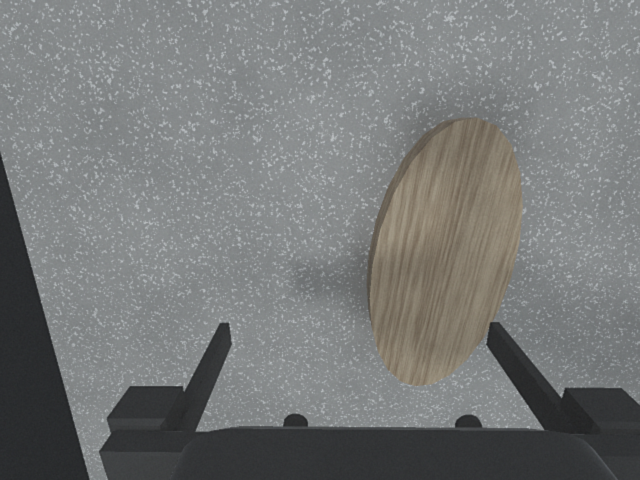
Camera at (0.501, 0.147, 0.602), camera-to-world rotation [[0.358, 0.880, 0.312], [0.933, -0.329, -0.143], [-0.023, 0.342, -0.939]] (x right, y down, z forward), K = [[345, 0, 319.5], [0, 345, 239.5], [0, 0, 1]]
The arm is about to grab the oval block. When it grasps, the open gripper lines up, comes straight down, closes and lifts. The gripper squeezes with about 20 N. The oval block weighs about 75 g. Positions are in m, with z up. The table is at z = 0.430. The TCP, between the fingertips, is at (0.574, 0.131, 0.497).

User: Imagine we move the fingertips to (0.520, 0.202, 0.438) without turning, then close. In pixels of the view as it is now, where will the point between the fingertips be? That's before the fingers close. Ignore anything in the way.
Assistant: (458, 109)

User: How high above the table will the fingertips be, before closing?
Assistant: 0.008 m

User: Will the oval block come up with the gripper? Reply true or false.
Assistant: false

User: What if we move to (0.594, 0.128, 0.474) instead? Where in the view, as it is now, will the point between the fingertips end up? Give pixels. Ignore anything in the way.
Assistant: (360, 339)

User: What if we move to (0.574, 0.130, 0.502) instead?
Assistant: (356, 342)

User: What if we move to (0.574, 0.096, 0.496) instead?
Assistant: (269, 358)

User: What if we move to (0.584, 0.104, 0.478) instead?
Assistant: (301, 343)

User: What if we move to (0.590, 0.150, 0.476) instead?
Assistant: (407, 321)

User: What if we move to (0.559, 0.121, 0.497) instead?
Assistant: (317, 306)

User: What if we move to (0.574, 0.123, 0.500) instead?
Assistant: (336, 346)
